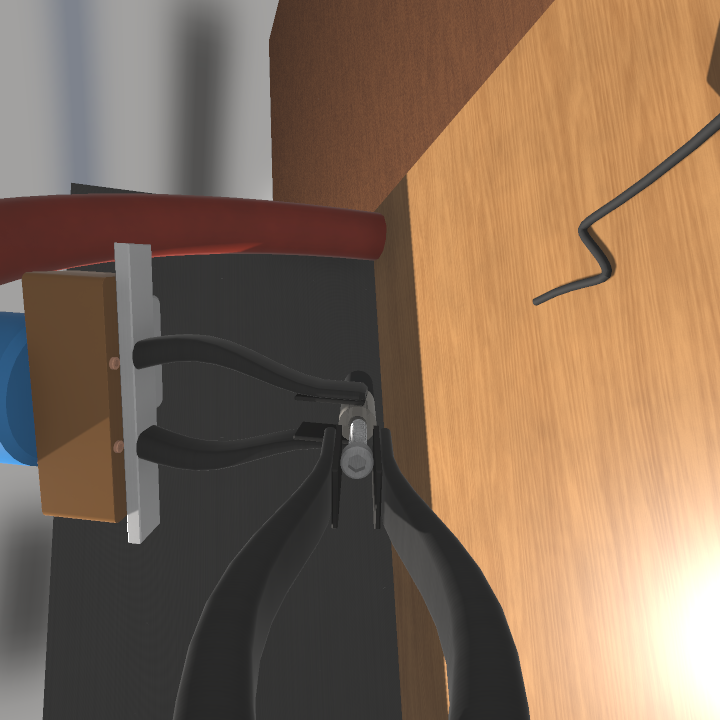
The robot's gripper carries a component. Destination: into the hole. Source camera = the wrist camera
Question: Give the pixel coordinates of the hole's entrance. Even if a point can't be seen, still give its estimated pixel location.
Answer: (357, 424)
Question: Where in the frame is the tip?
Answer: (358, 426)
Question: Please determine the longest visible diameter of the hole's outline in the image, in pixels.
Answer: 18 px
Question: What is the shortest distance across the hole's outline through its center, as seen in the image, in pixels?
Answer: 17 px
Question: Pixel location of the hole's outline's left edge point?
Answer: (348, 424)
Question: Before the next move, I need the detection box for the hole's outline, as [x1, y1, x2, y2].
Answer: [348, 415, 366, 433]
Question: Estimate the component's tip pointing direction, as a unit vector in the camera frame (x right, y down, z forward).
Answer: [0.01, -0.10, 0.99]
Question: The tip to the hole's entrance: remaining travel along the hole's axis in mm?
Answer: 5.4 mm
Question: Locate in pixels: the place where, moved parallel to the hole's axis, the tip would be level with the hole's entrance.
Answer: (358, 421)
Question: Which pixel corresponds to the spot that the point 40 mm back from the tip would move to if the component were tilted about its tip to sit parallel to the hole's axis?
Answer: (357, 474)
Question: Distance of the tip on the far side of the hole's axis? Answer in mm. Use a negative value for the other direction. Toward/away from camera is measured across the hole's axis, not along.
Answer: -1.2
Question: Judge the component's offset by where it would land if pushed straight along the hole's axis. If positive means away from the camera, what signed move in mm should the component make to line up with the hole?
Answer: +1.2 mm
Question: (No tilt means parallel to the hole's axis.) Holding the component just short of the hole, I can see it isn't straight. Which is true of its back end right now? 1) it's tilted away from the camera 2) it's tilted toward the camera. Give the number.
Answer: 2
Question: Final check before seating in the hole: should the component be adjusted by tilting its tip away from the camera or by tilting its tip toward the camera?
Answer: It should be adjusted by tilting its tip 6° toward the camera.
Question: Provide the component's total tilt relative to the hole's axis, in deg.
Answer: 6°
